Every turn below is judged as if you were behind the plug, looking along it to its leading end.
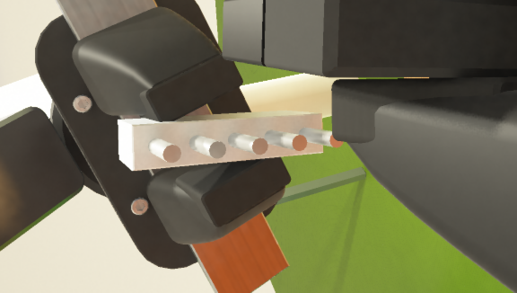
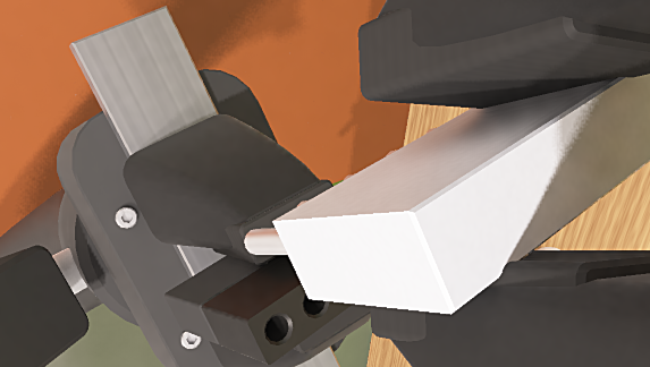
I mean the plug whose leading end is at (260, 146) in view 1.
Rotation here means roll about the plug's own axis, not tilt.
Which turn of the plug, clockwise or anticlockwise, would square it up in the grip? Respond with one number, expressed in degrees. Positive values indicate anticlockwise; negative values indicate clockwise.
-25.1

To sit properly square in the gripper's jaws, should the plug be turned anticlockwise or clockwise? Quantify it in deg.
25.1° clockwise

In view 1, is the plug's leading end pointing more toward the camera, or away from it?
toward
